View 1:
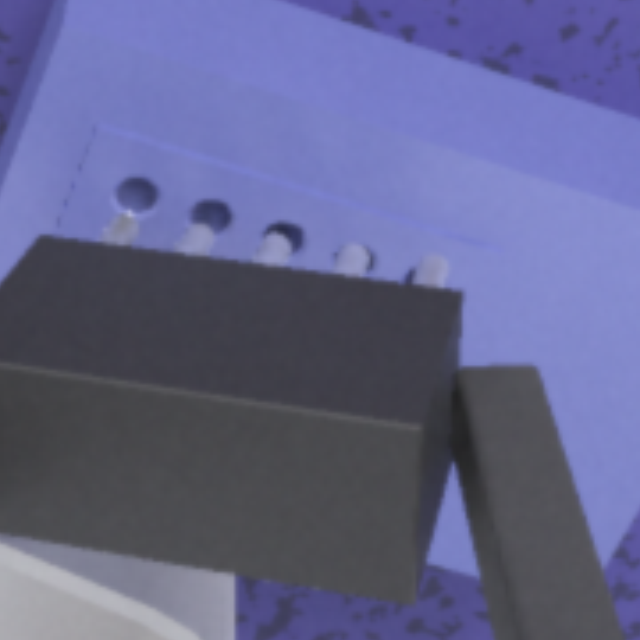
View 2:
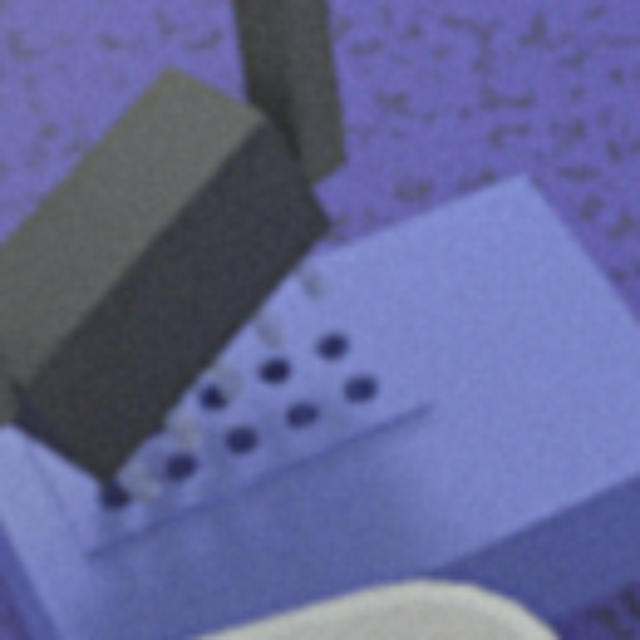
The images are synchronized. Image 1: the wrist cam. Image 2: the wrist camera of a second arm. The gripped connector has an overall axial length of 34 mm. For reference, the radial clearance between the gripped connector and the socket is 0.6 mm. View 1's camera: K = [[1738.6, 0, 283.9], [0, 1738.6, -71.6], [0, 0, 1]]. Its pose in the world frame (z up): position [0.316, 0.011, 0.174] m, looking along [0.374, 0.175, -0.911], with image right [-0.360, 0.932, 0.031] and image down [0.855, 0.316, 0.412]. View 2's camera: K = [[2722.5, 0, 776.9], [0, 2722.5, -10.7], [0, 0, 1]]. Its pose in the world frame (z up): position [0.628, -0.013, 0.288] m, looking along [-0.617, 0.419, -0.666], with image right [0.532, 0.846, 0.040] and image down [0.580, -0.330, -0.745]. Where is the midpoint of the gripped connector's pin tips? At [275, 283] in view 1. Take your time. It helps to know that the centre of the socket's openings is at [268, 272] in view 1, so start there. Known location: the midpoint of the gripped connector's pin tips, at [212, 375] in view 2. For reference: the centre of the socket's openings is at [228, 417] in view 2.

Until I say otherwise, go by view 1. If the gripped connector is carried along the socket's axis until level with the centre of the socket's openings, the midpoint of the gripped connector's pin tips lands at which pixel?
[274, 251]

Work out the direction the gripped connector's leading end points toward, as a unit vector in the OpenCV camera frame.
[0.24, -0.28, 0.93]

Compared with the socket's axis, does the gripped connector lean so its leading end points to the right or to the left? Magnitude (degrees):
15.4 degrees right

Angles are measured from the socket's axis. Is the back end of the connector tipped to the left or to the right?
left

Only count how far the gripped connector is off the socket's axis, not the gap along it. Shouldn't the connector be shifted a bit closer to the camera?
No

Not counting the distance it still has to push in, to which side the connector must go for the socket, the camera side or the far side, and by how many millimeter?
To the far side, 3 mm.

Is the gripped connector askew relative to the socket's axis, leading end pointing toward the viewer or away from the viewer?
Away

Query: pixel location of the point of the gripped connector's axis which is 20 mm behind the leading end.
[221, 387]

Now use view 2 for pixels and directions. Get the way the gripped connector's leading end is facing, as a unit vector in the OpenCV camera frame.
[0.22, 0.62, 0.75]

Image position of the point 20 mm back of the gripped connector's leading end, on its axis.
[147, 287]

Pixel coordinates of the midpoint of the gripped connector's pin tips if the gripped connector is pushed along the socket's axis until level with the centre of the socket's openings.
[216, 404]

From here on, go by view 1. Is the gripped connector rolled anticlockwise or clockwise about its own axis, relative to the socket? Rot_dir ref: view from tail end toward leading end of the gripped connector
Anticlockwise

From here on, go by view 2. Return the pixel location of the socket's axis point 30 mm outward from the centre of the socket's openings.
[203, 251]

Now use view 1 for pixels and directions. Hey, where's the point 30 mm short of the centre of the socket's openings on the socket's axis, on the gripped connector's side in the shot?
[276, 471]
